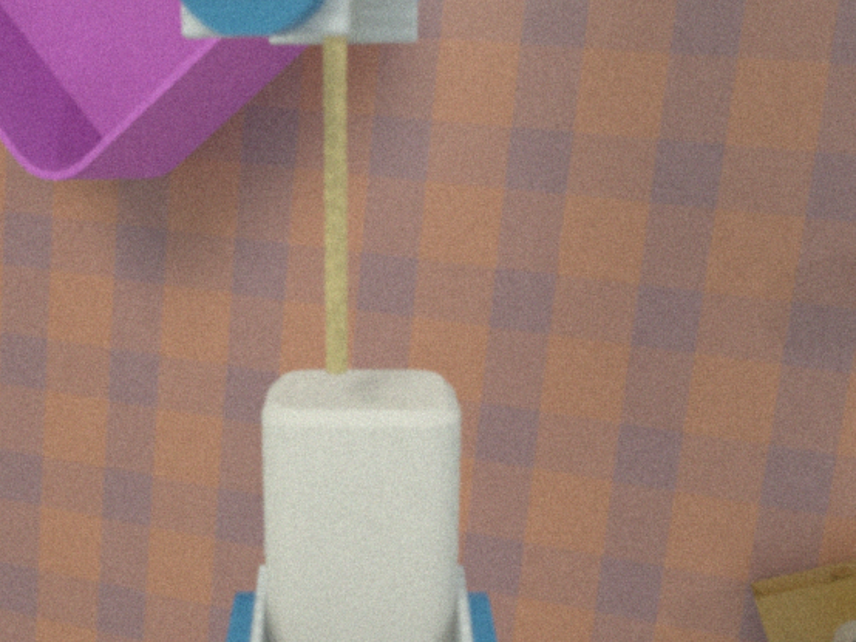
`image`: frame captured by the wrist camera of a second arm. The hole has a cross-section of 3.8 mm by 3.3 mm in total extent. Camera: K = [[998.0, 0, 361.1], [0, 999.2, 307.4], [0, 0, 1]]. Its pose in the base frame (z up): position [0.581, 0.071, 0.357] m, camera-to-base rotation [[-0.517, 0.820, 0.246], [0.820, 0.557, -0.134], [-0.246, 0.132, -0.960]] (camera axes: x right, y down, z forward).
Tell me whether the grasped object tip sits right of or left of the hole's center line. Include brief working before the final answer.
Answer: Leading end at [336, 371], hole at [372, 398]
Gap along the axis ≈ 4.0 mm
Pushed straight in, it lands at [337, 400]
Its miss has a component of 35.4 px left
Scale that way ≈ 7.32 px/mm
Offset = 35.4 / 7.32 = 4.8 mm
So: Left

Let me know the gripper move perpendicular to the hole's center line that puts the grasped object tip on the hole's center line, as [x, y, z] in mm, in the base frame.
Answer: [-2.5, 3.8, -1.8]

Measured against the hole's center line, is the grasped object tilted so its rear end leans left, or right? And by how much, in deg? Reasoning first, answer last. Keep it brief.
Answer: Leading end at [336, 371]
30 mm back along its center line: [335, 147]
If it were straight, that would be at [335, 147]
The difference has a component of 0.0 px right
At about 7.77 px/mm, that's 0.0 / 7.77 = 0.0 mm
Its rear end leans asin(0.0 / 30) = 0° that way
So: 0 degrees

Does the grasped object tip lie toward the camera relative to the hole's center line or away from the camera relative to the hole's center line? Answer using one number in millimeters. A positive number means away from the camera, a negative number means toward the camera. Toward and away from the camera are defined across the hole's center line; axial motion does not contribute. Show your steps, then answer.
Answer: Leading end at [336, 371], hole at [372, 398]
Gap along the axis ≈ 4.0 mm
Pushed straight in, it lands at [337, 400]
Its miss has a component of 1.4 px toward the camera
Scale that way ≈ 2.27 px/mm
Offset = 1.4 / 2.27 = 0.6 mm
So: -0.6

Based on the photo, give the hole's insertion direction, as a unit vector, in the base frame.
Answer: [0.85, 0.51, -0.08]

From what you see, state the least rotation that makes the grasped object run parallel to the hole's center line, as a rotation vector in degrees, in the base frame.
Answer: [0, 0, 0]

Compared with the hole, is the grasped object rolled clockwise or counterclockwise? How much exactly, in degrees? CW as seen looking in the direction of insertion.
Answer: Hard to tell from this view: probably between 20 degrees clockwise and 11 degrees counterclockwise. I'd look again from closer, or from another side.

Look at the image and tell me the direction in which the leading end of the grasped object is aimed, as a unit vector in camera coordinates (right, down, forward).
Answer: [0.00, 0.98, 0.22]

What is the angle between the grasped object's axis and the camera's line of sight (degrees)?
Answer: 74 degrees

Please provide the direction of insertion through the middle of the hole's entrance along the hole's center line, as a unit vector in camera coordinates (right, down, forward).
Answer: [0.00, 0.98, 0.22]

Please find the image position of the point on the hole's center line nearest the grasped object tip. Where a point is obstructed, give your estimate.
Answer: [372, 370]
